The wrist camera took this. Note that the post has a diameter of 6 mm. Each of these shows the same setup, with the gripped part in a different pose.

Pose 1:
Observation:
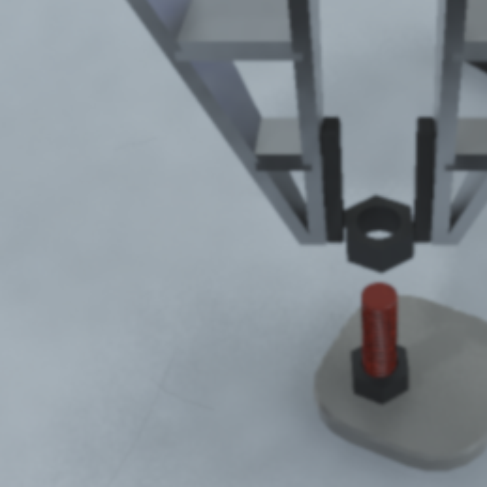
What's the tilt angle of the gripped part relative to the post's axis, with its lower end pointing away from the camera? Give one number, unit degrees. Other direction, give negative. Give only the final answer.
0

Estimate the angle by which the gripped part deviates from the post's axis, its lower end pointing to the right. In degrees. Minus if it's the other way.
0

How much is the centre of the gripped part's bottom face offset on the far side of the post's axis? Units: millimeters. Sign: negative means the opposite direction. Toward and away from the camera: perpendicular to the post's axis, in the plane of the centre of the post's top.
0.0

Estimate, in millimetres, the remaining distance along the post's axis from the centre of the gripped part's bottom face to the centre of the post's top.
10.5 mm

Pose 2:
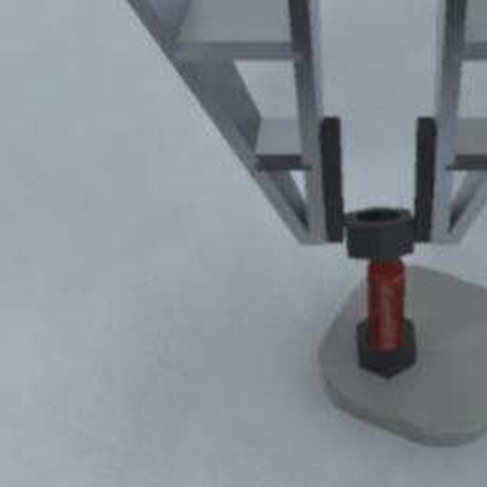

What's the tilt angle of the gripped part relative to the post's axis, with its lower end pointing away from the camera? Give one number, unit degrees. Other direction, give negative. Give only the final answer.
-31

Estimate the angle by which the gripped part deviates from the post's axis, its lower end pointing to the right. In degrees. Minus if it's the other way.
3

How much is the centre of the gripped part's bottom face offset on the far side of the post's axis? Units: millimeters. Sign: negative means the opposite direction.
-0.8

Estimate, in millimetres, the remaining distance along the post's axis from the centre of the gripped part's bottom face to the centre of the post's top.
4.6 mm

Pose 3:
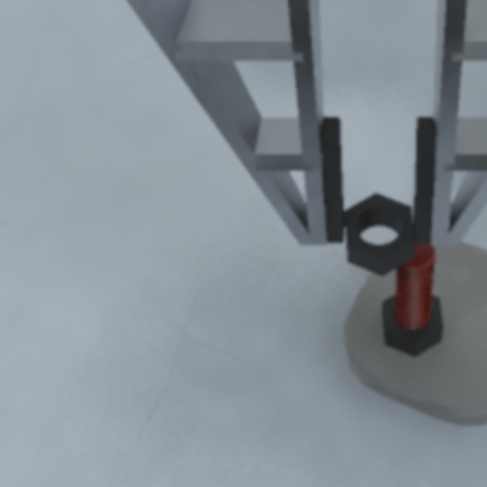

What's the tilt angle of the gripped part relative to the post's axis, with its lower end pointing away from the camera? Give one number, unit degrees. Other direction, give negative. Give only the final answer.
4

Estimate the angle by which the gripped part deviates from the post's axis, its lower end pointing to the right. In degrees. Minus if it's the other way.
0

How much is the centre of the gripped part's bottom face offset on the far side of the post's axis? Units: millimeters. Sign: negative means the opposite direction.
-0.2

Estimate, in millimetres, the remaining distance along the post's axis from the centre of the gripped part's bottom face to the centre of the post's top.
1.7 mm
